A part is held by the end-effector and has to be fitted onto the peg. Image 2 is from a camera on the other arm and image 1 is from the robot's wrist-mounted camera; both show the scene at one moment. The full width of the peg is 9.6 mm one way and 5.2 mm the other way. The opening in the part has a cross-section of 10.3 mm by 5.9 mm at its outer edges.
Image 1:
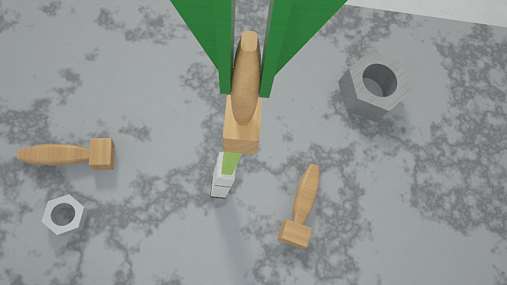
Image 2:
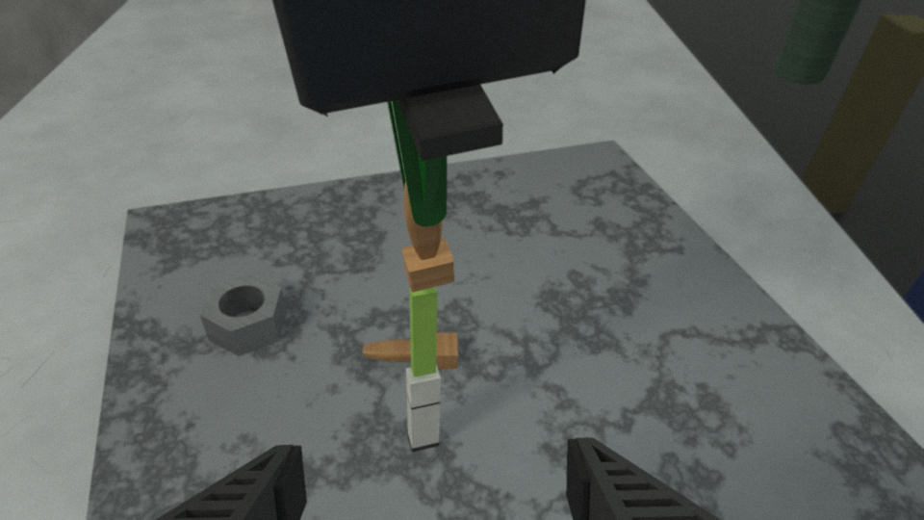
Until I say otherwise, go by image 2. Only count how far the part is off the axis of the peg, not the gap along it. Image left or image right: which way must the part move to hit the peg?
Image left

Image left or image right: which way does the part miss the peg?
Image right

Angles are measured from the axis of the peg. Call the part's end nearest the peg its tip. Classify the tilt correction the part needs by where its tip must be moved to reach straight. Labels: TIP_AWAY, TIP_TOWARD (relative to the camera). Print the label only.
TIP_TOWARD

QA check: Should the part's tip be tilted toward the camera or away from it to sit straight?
The tip should be tilted 7.3° toward the camera.

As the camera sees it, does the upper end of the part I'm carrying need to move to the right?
Yes

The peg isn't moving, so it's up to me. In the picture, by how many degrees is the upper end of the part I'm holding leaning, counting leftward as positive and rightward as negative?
4.2°
